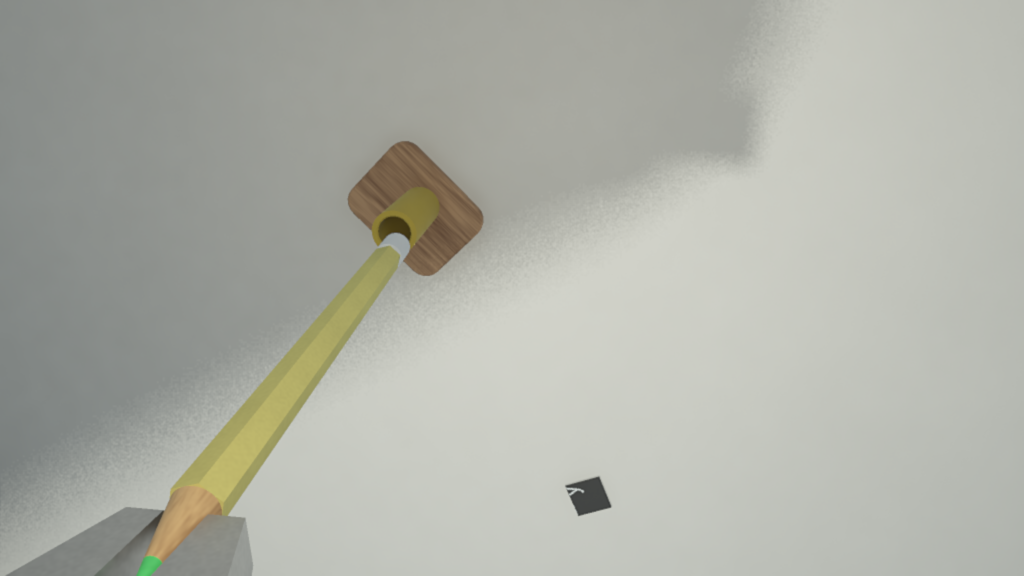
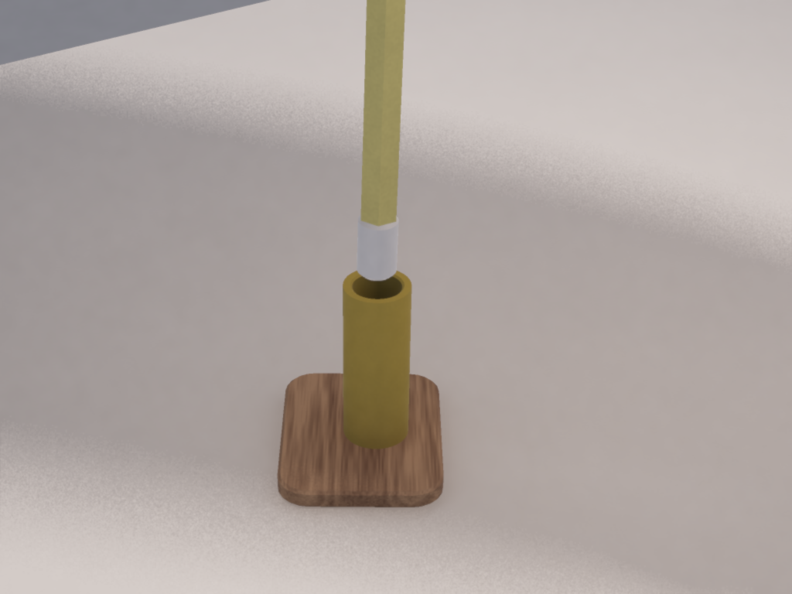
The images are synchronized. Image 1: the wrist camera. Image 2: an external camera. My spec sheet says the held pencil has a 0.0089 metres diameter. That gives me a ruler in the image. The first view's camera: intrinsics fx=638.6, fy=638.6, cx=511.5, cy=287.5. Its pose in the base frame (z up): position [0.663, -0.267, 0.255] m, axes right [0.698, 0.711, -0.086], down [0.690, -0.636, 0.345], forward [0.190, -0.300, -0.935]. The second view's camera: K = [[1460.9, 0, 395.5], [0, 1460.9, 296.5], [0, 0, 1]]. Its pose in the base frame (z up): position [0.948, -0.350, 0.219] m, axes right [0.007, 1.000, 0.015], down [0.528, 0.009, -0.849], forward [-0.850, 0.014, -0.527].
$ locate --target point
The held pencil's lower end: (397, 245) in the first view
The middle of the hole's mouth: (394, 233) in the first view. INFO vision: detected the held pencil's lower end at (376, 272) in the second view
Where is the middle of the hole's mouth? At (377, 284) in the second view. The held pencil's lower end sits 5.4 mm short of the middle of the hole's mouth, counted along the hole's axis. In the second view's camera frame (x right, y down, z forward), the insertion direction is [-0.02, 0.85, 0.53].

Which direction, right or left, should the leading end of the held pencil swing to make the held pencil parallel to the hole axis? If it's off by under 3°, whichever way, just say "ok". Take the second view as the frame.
ok
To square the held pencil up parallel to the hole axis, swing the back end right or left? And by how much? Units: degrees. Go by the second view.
left, 1°
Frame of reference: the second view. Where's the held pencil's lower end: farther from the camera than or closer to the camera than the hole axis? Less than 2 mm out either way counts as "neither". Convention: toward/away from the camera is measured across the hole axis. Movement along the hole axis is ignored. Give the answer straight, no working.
closer
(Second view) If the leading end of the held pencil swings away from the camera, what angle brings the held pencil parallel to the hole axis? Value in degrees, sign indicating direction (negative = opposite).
-2
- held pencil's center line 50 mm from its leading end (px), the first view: (355, 299)
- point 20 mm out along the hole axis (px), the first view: (377, 249)
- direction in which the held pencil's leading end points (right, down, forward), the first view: [0.05, -0.35, 0.94]
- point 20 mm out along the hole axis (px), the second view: (378, 207)
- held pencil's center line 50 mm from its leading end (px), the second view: (383, 66)
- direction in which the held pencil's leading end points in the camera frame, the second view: [-0.04, 0.83, 0.55]
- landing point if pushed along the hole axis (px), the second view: (376, 293)
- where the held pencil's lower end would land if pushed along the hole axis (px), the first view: (401, 240)
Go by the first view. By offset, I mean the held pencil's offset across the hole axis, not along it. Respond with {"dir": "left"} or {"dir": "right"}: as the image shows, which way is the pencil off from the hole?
{"dir": "right"}
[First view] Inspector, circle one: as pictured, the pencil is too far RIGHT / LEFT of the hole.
Right
